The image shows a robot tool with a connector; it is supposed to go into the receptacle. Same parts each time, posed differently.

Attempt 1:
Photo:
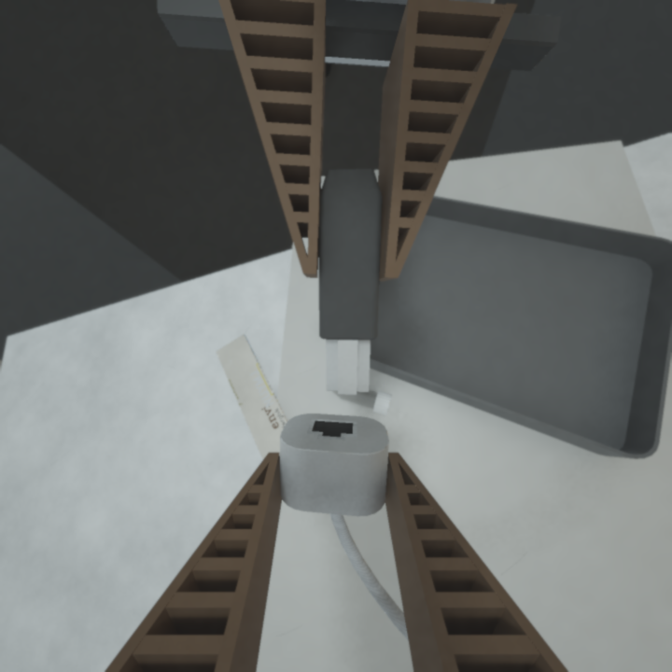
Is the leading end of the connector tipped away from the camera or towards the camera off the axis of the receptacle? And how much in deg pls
2° away

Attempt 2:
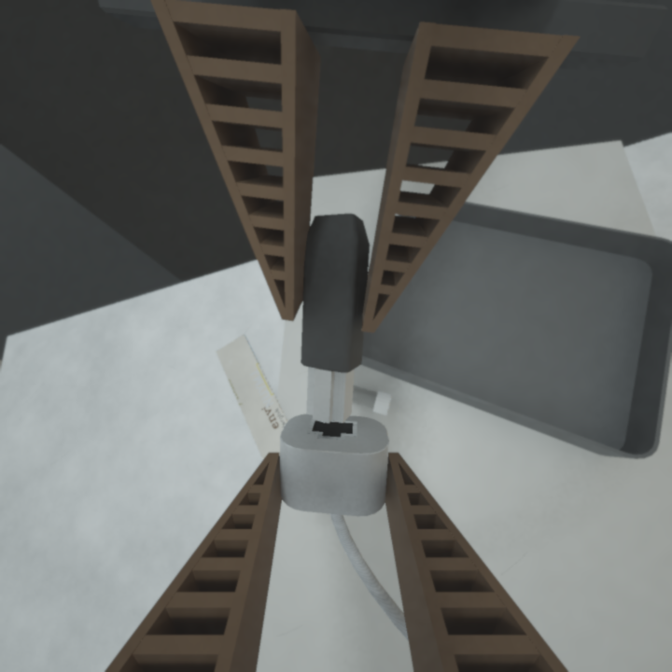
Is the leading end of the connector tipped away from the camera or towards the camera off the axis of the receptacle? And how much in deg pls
1° towards

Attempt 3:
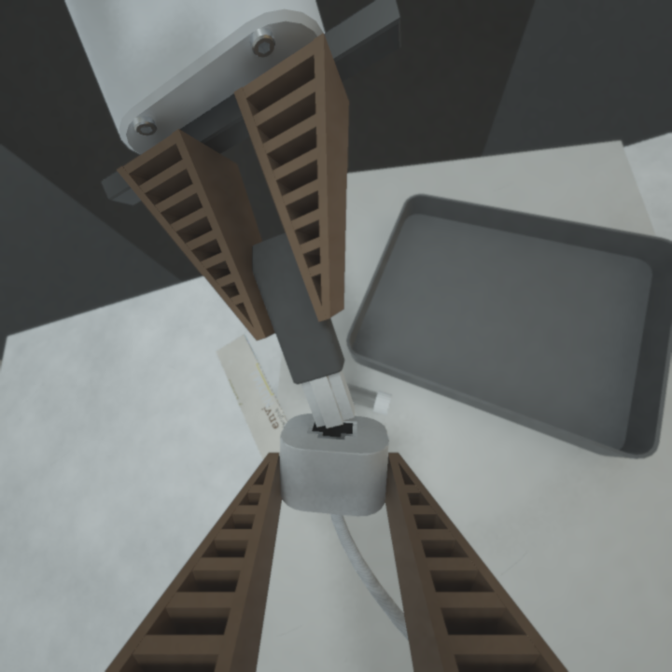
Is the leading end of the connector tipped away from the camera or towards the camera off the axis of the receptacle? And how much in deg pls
1° towards

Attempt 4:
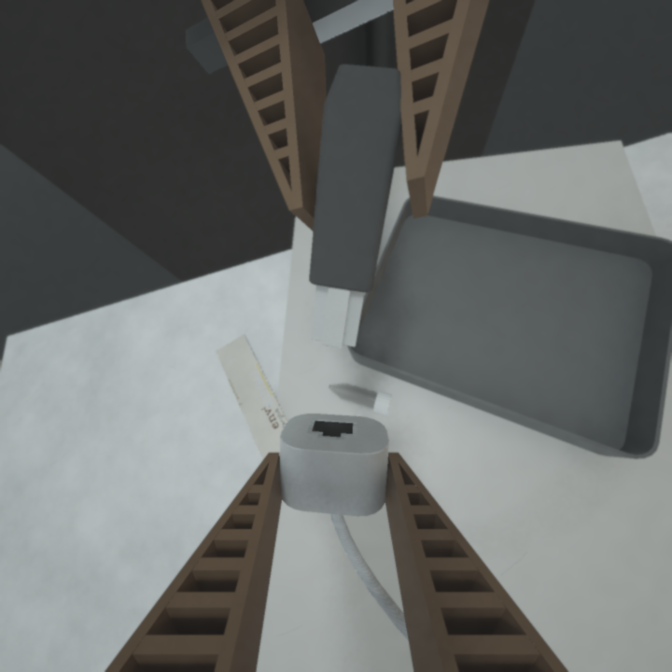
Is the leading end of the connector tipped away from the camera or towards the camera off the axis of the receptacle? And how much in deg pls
14° away

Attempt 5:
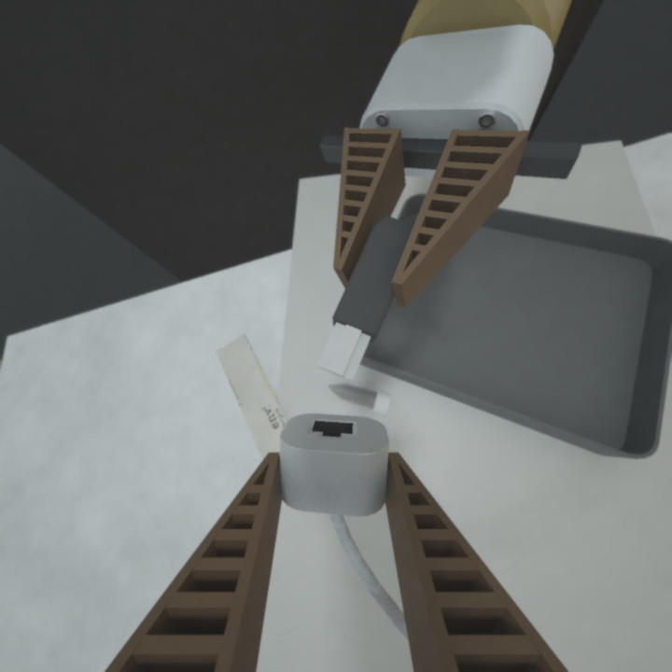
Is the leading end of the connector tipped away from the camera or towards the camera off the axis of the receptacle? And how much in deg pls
21° towards
